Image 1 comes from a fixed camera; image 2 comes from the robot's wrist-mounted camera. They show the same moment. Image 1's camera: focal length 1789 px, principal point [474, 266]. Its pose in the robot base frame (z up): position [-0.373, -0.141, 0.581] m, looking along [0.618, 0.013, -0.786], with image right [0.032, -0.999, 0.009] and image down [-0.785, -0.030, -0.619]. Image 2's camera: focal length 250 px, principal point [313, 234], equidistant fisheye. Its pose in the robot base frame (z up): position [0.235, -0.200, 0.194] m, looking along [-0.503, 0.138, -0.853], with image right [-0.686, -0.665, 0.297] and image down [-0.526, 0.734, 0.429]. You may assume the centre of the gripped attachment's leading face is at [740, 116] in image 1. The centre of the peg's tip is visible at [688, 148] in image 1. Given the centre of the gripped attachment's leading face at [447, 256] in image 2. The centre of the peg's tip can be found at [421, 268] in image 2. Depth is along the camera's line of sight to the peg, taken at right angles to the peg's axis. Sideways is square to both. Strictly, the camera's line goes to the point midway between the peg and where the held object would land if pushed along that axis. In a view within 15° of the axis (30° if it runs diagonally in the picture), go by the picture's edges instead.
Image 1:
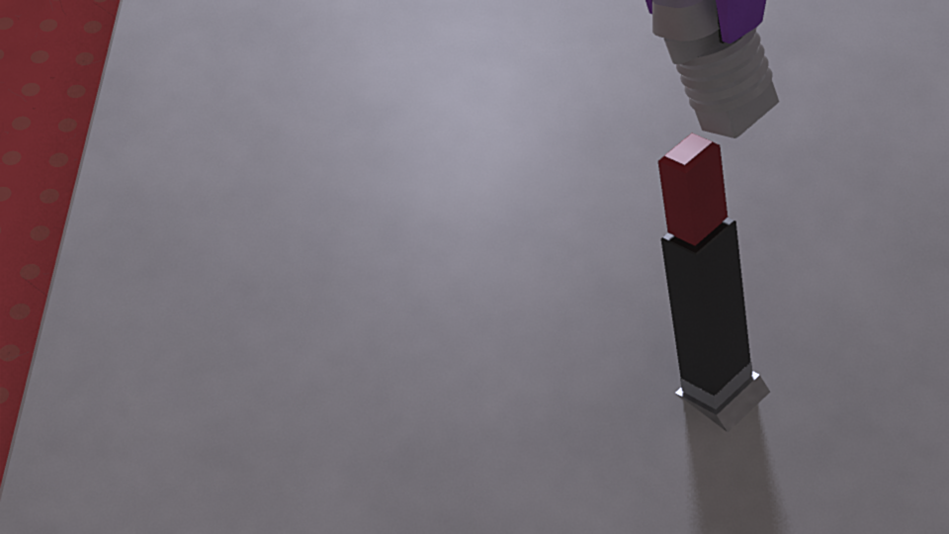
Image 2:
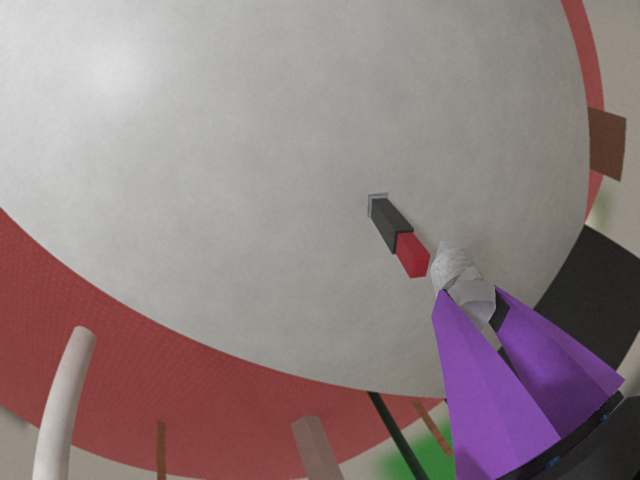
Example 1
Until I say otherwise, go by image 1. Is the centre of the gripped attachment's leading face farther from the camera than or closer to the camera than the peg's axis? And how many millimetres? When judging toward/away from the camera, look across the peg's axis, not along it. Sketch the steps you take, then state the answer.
Image 1: leading end at [740, 116], peg at [688, 148]
Image 2: leading end at [447, 256], peg at [421, 268]
Let g be the gap along the axis, d the offset away from image 1's camera, and s the offset to the right in image 1
s ≈ 20.5 mm
In image 1 it looks 9.5 mm out along the axis: 0.79 g + 0.62 d - 0.01 s = 9.5
In image 2 it looks 4.4 mm out along the axis: 0.7 g - 0.71 d - 0.08 s = 4.4
Solving: g = 10.7 mm, d = 2.0 mm
Answer: Farther, 2.0 mm
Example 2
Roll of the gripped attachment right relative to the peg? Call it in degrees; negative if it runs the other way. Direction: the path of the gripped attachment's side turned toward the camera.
-3
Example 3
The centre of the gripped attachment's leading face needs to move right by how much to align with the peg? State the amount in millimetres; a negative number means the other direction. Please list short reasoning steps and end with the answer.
Leading end at [740, 116], peg at [688, 148]
Gap along the axis ≈ 10.8 mm
Pushed straight on, it lands at [742, 138]
Its miss has a component of 55.1 px right
Scale that way ≈ 2.69 px/mm
Offset = 55.1 / 2.69 = 20.5 mm
Answer: -20.5
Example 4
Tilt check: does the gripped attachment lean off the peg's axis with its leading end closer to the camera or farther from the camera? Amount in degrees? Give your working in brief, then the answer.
If it were straight, the gripped attachment would be seen about 53° from end-on
It's seen about 60° from end-on
Its tail end leans 60 - 53 = 7° farther from the camera, so its leading end points closer to the camera
Answer: Closer, 7 deg
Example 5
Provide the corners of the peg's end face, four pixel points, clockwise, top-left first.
[664, 155], [692, 133], [712, 141], [684, 164]
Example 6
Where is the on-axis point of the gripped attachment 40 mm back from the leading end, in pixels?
[708, 24]
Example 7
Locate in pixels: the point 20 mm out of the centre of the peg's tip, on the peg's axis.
[683, 106]
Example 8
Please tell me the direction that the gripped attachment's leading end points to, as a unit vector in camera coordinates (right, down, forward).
[0.37, 0.78, 0.51]
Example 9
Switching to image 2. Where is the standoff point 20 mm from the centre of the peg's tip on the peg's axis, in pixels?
[432, 285]
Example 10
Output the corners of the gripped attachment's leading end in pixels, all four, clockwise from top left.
[440, 240], [464, 242], [454, 271], [431, 270]
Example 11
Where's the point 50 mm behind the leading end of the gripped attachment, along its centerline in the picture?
[467, 310]
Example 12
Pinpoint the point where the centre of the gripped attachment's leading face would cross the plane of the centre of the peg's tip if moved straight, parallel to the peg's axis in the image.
[440, 249]
